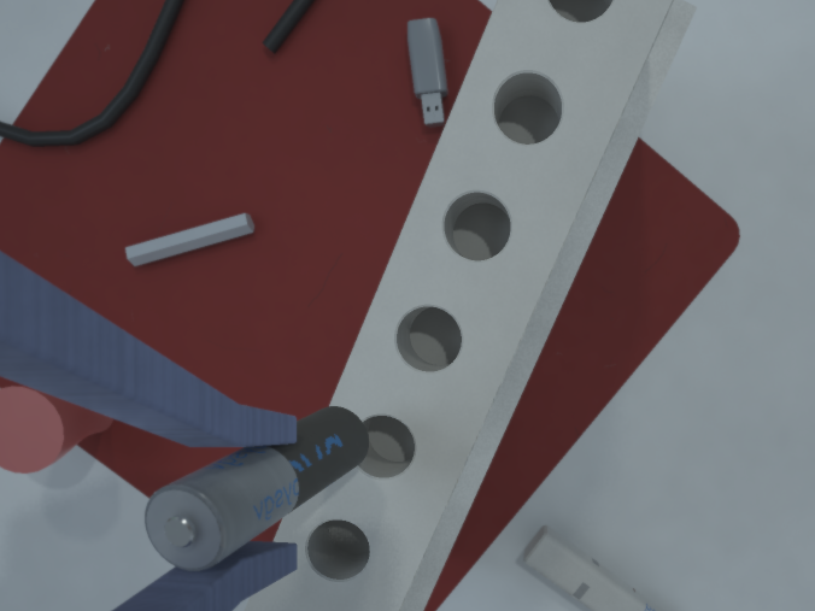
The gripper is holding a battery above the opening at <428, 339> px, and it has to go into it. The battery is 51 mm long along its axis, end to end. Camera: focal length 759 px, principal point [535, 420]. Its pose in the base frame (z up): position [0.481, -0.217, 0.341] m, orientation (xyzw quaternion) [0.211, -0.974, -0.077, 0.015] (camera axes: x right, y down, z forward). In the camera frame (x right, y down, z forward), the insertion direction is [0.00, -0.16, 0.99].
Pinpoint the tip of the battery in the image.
[339, 437]
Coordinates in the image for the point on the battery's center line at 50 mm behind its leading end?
[183, 529]
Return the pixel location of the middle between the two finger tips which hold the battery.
[271, 492]
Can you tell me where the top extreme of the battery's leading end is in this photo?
[335, 405]
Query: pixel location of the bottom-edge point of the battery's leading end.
[342, 469]
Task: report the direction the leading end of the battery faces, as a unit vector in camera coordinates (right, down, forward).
[0.23, -0.26, 0.94]
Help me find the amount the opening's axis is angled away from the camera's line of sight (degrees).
9°
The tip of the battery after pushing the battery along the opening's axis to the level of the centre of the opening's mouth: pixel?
[357, 425]
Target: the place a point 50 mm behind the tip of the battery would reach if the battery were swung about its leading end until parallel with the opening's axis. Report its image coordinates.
[252, 497]
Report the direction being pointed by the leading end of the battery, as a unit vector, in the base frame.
[-0.16, -0.19, -0.97]
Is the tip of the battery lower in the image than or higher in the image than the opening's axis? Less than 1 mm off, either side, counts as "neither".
Lower
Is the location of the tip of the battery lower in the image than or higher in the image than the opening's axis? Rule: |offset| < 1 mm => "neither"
Lower
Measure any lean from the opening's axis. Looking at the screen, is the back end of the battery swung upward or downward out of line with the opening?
downward
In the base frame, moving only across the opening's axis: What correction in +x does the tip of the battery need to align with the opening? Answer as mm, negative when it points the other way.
-7.4
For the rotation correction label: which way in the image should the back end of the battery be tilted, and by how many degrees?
Right, 13°
